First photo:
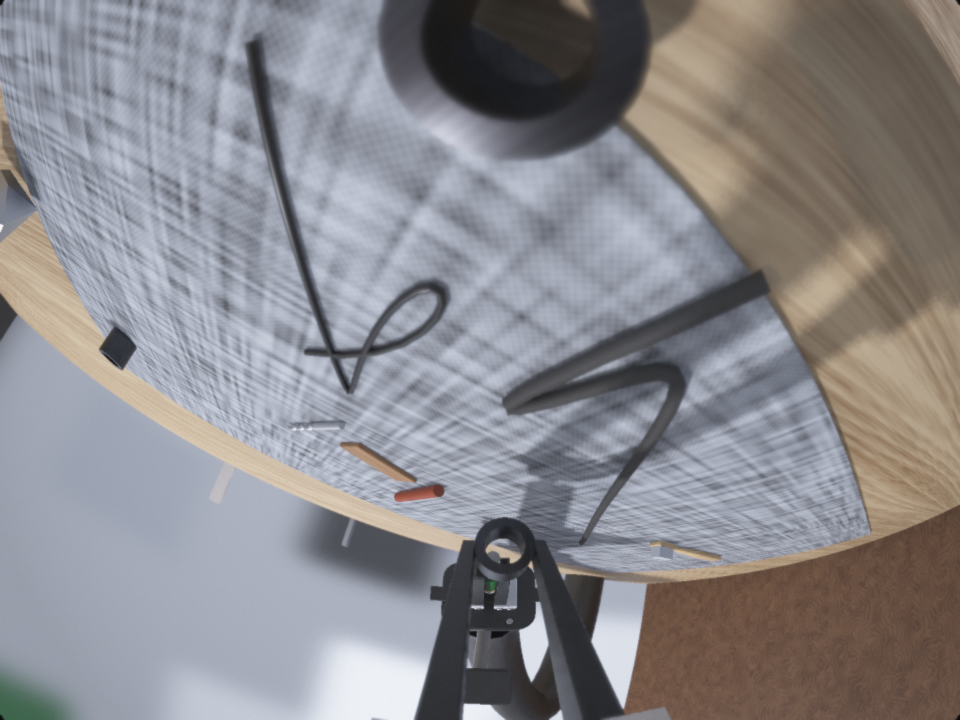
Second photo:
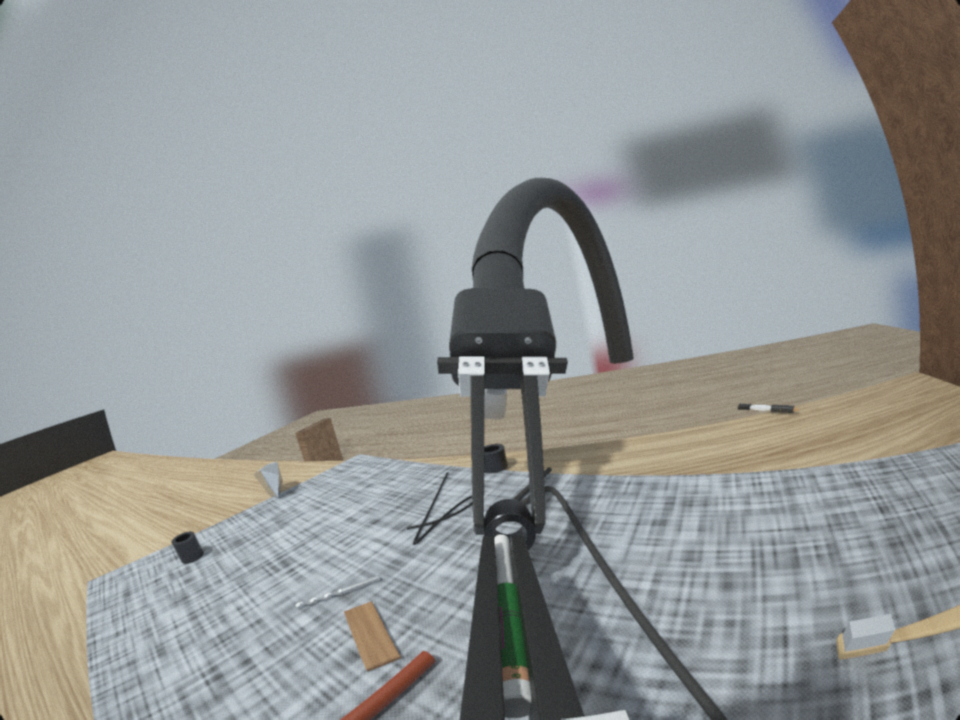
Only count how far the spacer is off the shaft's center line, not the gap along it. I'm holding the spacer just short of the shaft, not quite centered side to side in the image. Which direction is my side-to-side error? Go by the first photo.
Rightward.

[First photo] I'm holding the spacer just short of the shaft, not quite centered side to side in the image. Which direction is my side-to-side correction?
Leftward.
